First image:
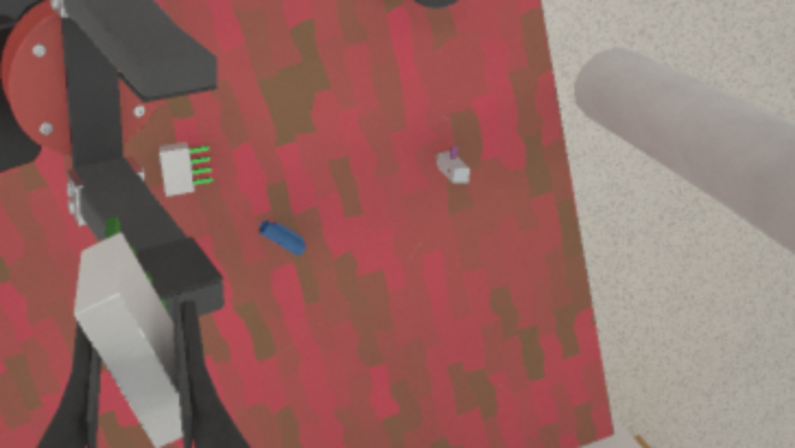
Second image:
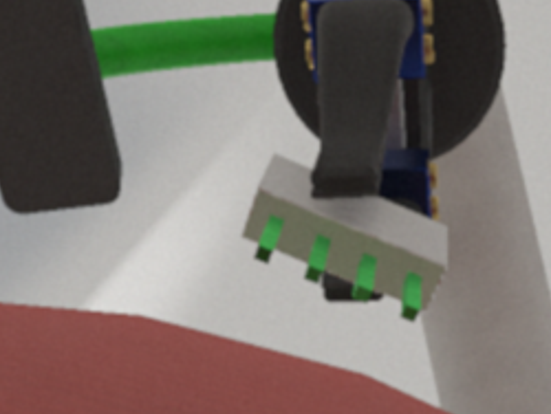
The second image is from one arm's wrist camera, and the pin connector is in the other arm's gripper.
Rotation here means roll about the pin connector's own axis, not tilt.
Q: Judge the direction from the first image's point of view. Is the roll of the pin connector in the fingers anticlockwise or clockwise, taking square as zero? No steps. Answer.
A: Anticlockwise
